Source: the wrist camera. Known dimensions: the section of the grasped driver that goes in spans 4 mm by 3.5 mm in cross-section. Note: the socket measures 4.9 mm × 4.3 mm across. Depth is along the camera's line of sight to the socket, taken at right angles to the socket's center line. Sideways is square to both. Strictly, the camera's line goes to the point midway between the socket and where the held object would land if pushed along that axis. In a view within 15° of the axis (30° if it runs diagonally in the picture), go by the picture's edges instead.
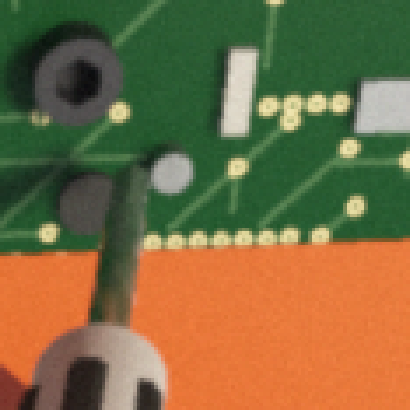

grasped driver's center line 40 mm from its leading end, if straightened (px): (196, 357)
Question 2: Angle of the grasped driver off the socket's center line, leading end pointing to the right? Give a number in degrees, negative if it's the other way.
11.2
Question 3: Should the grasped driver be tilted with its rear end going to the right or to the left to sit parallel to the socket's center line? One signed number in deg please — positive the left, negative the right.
-11.2
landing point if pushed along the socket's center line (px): (124, 162)
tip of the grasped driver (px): (131, 180)
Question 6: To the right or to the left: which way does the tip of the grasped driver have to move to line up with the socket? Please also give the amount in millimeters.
left, 2 mm
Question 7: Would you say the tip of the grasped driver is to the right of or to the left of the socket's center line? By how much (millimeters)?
right, 2 mm
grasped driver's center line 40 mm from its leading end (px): (101, 367)
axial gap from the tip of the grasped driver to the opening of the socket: 5 mm
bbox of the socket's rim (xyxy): [56, 60, 100, 105]
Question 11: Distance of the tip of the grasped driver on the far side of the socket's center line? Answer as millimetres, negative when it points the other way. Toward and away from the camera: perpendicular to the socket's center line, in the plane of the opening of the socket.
10
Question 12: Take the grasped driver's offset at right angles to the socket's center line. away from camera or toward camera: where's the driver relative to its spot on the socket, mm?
away from camera, 10 mm
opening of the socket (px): (78, 83)
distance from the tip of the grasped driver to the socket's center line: 10 mm
